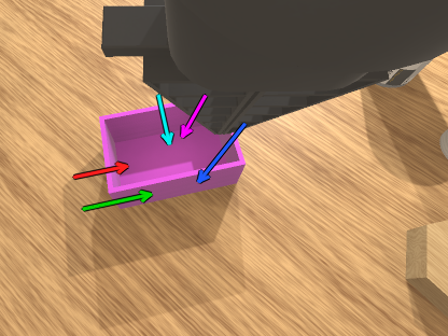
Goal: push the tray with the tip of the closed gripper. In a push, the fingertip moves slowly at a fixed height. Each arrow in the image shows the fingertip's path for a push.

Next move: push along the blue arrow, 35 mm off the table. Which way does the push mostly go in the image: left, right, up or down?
down

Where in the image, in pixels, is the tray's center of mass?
(171, 153)

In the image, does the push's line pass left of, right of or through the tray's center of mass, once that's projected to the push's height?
Right of it

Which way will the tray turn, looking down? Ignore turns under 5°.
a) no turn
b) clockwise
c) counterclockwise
b
